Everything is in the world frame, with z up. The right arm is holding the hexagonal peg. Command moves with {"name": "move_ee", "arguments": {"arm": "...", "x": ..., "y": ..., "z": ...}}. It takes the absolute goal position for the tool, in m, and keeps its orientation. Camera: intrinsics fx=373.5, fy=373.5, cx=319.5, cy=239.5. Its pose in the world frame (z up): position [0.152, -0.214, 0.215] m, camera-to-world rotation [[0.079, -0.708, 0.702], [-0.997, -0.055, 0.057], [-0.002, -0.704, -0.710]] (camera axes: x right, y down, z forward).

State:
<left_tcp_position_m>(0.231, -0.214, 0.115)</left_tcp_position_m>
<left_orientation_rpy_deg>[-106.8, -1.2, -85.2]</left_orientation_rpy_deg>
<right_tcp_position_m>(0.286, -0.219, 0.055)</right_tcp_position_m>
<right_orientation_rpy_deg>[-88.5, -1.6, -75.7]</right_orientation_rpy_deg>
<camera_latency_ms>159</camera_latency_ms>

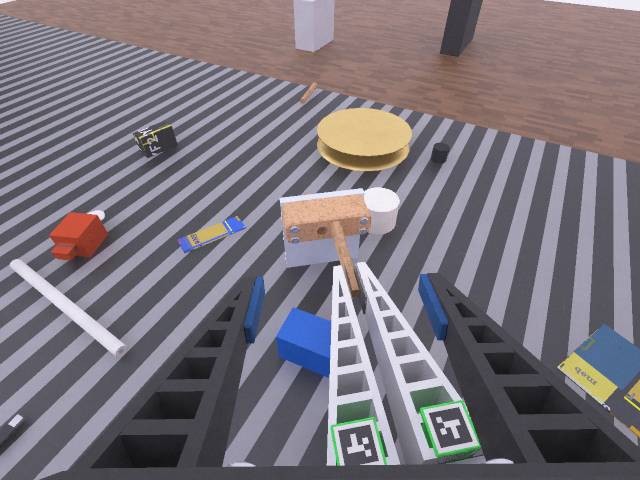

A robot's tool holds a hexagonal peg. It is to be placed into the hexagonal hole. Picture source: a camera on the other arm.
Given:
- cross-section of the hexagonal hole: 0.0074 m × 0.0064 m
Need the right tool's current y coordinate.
-0.219 m
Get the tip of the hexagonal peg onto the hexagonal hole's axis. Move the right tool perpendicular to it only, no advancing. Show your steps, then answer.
Now at (0.286, -0.219, 0.055)
Move by (-0.002, 0.008, -0.004)
x: 0.286 - 0.002 = 0.284
y: -0.219 + 0.008 = -0.211
z: 0.055 - 0.004 = 0.051
So: {"name": "move_ee", "arguments": {"arm": "right", "x": 0.284, "y": -0.211, "z": 0.051}}
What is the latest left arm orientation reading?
[-106.8, -1.2, -85.2]
